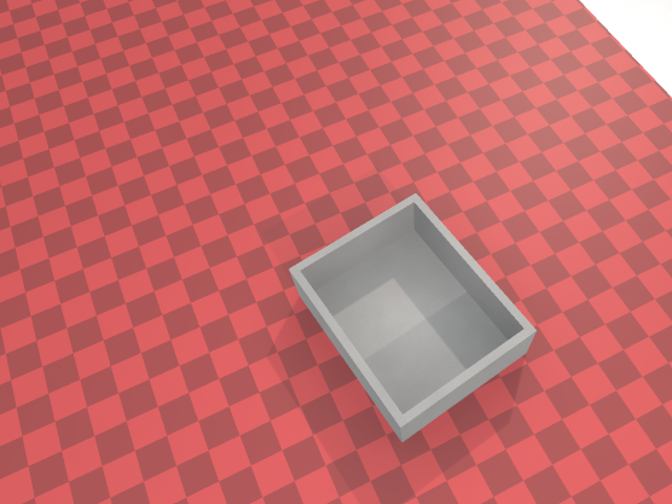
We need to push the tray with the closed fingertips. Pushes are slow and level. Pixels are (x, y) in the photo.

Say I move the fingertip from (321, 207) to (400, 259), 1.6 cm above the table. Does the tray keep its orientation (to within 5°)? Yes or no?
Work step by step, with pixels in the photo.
In the photo, it goes mostly right.
The center of mass is at (409, 315). Projected to the push's height, it's at (409, 310).
The push's line passes above the center of mass.
Pushing right, above the center of mass, turns it clockwise.
Answer: No
